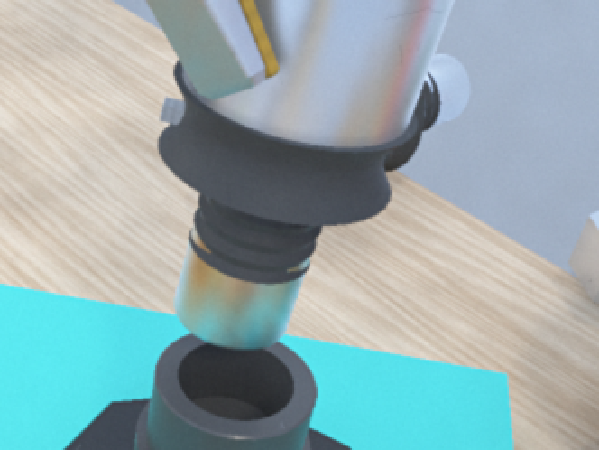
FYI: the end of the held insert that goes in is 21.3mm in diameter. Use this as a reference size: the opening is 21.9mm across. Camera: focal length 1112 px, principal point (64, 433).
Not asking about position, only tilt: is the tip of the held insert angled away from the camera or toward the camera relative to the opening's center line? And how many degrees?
7° toward
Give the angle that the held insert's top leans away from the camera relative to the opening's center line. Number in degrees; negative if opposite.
7
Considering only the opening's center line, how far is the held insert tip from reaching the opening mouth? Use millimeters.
9.6 mm
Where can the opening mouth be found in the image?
(235, 379)
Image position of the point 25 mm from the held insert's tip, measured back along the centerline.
(264, 196)
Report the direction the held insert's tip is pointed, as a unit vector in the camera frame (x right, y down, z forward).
[-0.15, 0.76, 0.63]
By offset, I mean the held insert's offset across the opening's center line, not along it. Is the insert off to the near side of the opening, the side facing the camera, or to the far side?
far
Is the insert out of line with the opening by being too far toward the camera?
No
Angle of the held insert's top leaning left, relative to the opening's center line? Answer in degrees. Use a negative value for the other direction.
-4
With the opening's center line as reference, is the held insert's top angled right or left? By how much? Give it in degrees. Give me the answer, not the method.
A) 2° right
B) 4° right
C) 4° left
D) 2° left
B
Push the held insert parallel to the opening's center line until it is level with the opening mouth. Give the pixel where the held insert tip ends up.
(221, 356)
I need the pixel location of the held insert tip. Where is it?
(229, 317)
